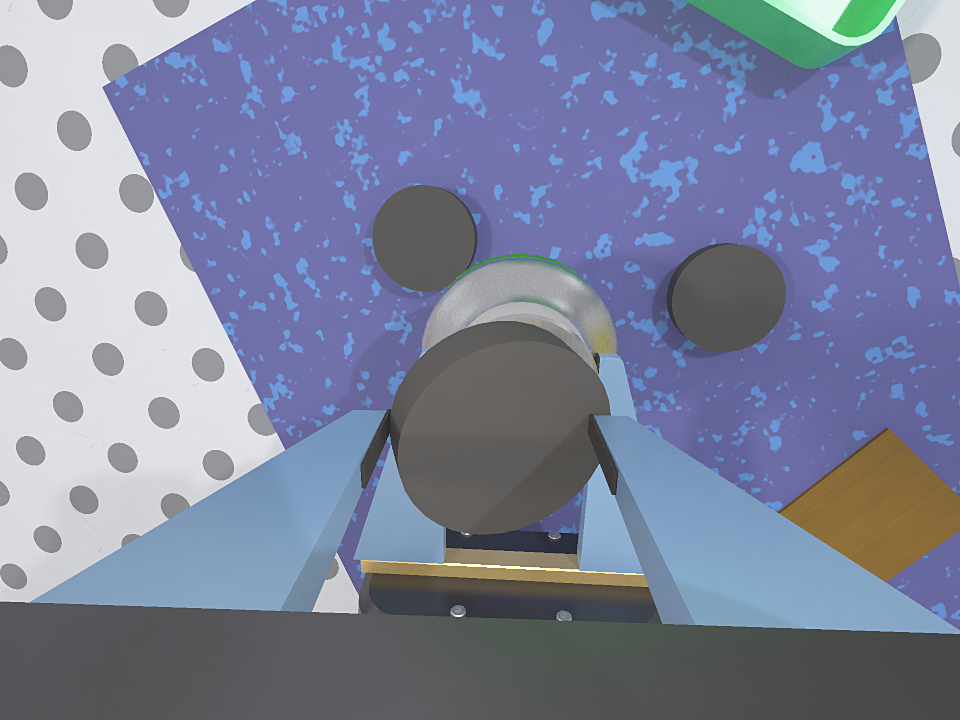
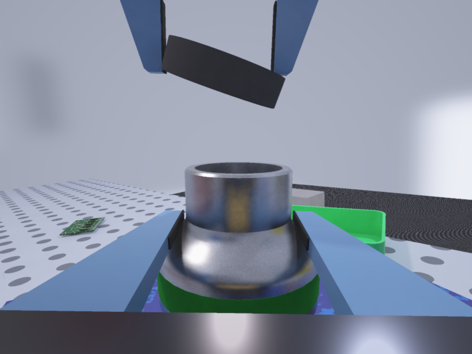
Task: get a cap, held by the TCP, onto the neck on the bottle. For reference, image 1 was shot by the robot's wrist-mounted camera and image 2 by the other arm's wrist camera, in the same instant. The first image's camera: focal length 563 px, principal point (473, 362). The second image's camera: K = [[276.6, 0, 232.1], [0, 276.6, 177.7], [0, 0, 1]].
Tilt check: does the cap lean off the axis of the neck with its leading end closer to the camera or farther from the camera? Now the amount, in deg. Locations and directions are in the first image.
Closer, 10 degrees
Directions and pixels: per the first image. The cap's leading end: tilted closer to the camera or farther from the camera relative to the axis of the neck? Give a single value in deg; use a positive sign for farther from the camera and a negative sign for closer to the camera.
-10
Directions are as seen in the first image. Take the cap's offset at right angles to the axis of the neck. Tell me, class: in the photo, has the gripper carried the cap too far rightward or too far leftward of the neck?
It has carried it too far leftward.
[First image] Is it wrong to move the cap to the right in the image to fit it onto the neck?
No
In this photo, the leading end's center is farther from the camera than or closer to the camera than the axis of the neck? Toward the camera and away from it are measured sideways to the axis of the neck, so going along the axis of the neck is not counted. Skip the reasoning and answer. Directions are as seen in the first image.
Closer
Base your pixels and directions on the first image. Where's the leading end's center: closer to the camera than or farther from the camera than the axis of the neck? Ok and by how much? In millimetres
Closer, 3.8 mm
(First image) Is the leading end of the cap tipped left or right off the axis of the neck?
Left
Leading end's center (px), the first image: (492, 417)
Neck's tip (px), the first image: (522, 389)
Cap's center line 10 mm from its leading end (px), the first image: (507, 441)
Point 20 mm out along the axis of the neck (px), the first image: (524, 416)
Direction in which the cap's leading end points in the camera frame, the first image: [-0.27, -0.41, 0.87]
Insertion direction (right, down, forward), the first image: [0.06, -0.27, 0.96]
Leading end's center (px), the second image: (219, 88)
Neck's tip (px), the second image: (238, 167)
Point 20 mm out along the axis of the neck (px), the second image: (238, 114)
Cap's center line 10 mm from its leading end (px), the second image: (227, 62)
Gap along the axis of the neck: 29.8 mm
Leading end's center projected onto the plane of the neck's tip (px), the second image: (219, 166)
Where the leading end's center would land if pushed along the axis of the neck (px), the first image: (494, 376)
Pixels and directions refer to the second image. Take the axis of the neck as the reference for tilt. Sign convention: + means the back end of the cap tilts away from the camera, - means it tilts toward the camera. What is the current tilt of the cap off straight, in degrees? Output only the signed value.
-10
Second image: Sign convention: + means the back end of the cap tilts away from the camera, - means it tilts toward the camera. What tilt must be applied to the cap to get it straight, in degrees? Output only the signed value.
+10
